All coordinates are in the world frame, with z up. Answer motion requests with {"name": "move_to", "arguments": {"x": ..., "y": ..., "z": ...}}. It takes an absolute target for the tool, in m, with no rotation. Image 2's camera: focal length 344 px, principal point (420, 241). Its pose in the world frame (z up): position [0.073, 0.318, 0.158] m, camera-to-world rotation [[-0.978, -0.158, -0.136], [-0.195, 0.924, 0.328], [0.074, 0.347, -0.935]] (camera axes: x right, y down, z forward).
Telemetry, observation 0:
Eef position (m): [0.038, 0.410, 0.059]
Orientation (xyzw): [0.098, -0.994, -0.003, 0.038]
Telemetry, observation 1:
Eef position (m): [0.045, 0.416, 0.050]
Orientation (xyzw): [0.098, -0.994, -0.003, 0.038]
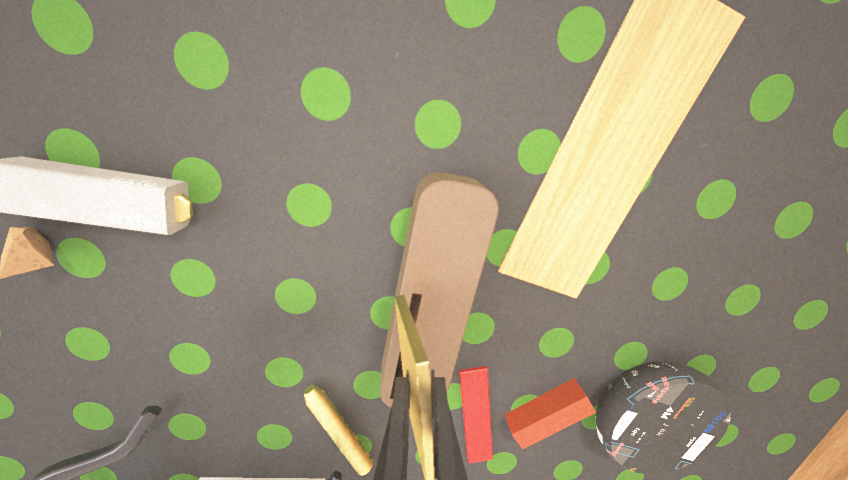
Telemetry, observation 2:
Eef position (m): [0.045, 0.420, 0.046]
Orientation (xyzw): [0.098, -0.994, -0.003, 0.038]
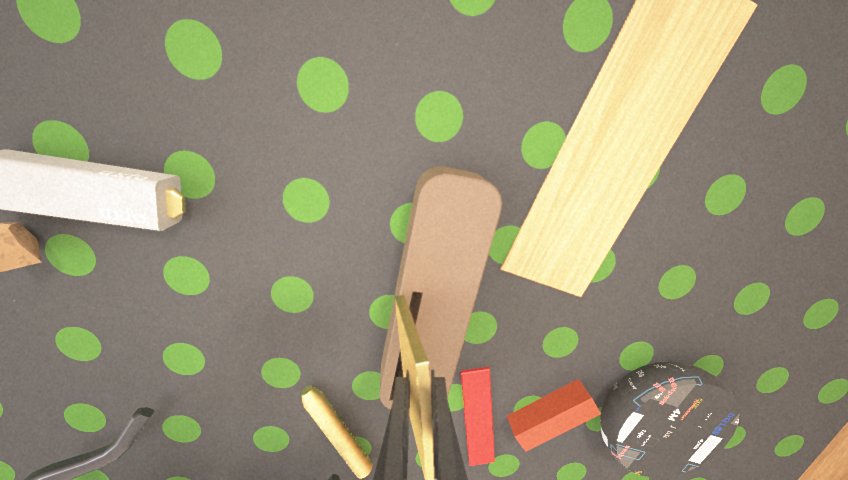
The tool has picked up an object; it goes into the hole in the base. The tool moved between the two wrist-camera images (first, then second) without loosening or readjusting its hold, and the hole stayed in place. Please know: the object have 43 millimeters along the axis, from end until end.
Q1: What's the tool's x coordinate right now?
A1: 0.045 m
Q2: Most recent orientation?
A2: [0.098, -0.994, -0.003, 0.038]
